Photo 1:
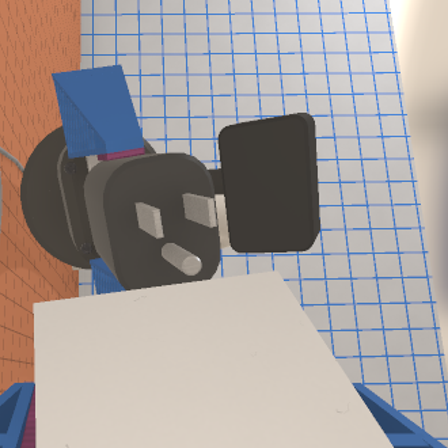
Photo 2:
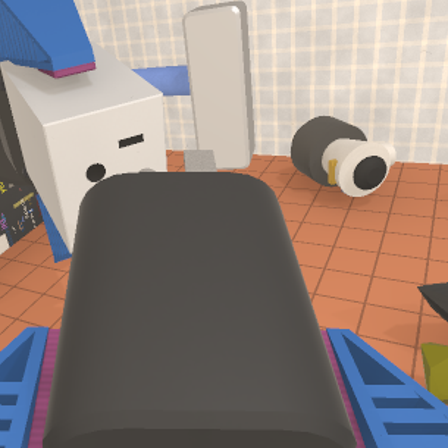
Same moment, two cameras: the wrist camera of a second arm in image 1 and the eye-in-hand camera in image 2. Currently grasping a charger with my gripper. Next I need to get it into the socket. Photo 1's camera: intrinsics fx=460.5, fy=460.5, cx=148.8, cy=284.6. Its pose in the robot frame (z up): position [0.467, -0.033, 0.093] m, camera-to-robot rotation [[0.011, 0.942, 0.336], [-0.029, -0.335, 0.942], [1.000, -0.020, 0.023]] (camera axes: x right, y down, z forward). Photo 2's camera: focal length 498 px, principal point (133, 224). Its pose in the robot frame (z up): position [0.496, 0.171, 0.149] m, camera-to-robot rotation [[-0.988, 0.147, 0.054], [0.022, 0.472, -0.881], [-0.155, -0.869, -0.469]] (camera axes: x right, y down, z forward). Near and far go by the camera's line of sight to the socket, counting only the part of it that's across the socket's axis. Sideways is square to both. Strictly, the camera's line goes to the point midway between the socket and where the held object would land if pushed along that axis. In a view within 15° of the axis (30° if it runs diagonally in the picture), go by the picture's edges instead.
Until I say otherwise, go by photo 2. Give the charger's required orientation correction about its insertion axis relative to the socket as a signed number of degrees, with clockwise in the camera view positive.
-3°
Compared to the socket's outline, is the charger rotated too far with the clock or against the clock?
with
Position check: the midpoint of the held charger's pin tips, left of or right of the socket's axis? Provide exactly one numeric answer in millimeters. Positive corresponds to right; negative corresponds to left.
8.9
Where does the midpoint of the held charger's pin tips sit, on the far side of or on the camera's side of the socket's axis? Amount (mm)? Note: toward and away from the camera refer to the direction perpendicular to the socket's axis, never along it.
5.1 mm to the camera's side
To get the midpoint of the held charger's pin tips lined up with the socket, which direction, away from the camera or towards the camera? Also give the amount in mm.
5.1 mm away
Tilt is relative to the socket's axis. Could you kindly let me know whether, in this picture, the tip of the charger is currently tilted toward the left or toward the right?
The tip is tilted toward the right.
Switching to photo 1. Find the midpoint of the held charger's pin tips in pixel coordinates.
(189, 241)
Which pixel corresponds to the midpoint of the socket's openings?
(176, 343)
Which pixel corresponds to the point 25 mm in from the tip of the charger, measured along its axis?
(159, 226)
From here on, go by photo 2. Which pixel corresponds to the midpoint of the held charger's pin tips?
(173, 175)
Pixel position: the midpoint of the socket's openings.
(116, 166)
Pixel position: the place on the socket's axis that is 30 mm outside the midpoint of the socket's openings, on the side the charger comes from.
(165, 225)
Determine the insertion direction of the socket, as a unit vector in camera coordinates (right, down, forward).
[-0.40, -0.53, 0.75]
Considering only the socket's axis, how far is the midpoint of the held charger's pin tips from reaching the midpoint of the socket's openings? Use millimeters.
25.0 mm
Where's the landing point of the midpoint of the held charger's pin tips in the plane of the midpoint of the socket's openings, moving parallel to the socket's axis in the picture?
(129, 132)
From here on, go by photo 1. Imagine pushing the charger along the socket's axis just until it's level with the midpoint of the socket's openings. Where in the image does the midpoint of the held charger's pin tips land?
(225, 318)
